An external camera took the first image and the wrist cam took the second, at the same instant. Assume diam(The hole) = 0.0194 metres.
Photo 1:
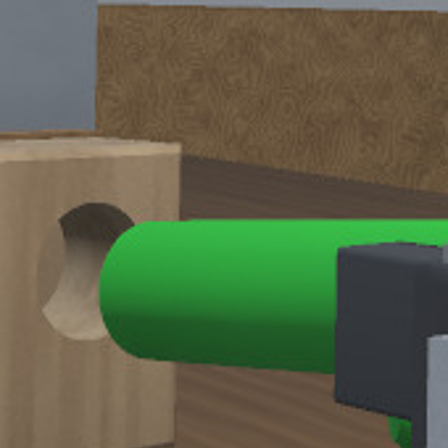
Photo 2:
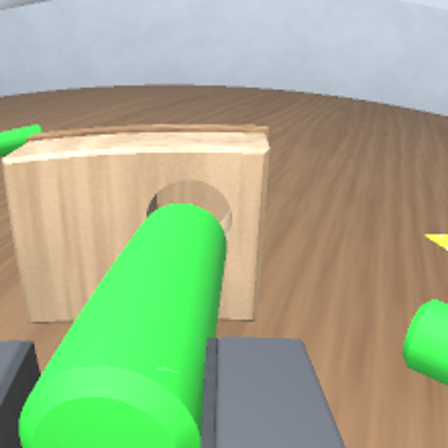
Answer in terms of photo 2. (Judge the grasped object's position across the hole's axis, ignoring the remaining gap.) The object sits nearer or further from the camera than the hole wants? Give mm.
Further, 1.3 mm.
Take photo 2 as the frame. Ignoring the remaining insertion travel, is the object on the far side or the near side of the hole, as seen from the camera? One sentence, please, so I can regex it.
It is on the far side.
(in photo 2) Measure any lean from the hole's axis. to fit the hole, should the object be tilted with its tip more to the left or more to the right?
left
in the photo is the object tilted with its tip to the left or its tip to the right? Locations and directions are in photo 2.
right
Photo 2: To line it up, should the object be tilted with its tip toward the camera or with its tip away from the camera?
Tilt it 4.4° with its tip toward the camera.
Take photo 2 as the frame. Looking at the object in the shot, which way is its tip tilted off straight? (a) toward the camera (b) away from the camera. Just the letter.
b
